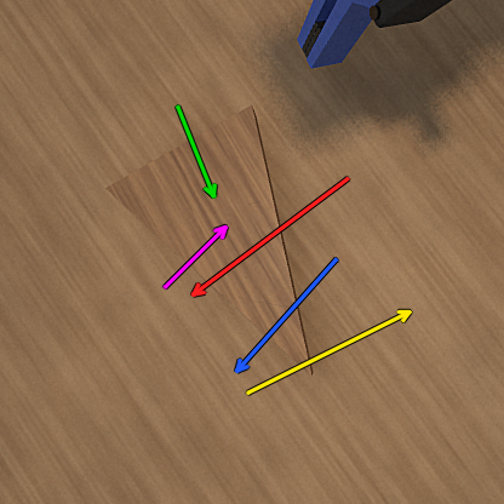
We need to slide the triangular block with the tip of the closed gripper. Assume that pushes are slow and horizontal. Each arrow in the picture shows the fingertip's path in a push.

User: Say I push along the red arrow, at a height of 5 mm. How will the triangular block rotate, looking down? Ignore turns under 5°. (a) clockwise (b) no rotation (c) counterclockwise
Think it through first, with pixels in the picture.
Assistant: The push goes from (347, 178) to (193, 294).
In the picture, it goes mostly left.
The center of mass is at (225, 222).
The push's line passes below the center of mass.
Pushing left, below the center of mass, turns it clockwise.
Answer: a
